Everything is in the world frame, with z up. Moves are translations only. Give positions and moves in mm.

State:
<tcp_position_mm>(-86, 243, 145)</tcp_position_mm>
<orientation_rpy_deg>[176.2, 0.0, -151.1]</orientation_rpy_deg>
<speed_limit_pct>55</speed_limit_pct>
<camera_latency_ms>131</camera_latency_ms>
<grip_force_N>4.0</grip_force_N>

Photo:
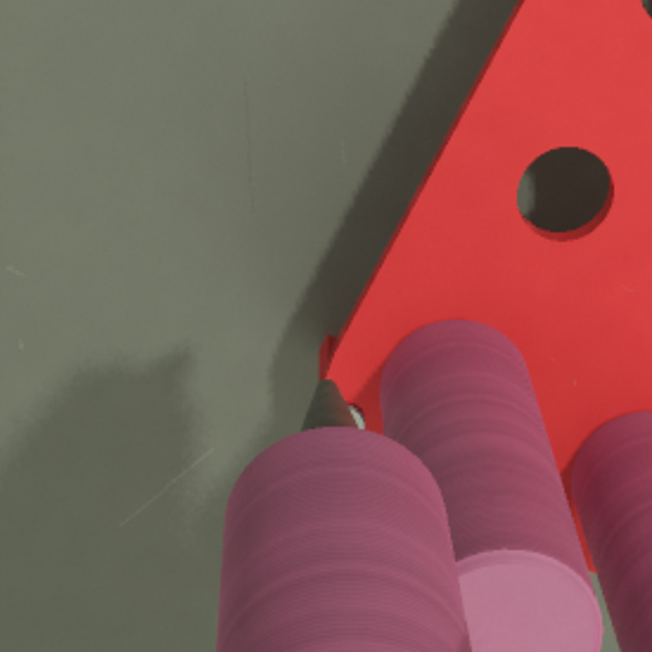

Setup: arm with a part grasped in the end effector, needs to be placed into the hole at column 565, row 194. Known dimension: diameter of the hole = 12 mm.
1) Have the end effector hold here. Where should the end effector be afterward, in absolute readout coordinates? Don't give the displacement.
(-86, 243, 145)
